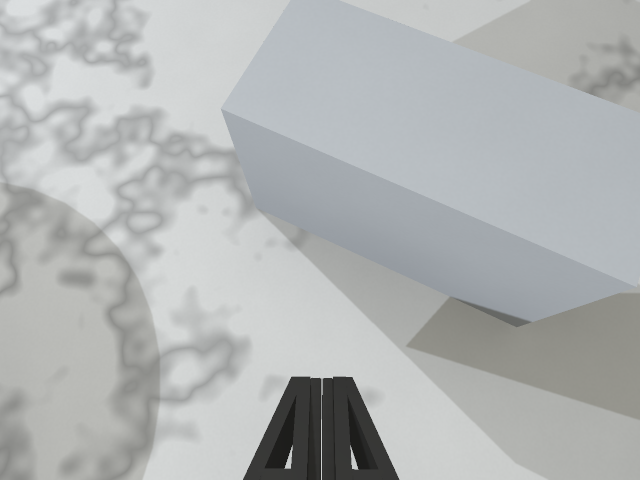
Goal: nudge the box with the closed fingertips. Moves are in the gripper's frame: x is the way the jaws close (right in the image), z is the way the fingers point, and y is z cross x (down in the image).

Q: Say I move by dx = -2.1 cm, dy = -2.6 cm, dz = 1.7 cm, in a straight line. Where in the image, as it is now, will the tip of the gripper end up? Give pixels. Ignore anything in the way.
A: [234, 257]

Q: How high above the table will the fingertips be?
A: 2.9 cm

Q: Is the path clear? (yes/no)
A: yes

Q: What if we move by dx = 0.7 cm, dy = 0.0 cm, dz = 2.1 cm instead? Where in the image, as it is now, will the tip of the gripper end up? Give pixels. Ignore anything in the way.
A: [348, 330]
